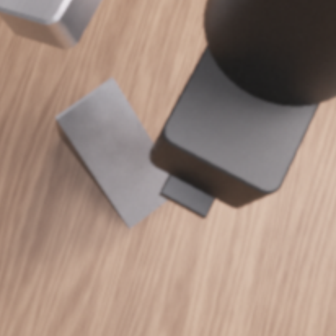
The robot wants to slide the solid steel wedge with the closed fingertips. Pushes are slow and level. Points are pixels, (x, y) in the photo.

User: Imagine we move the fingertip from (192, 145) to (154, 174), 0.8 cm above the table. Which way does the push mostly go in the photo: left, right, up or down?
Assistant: left

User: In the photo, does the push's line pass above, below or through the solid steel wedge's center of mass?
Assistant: Below it

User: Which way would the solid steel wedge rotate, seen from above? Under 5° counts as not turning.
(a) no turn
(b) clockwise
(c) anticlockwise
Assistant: b
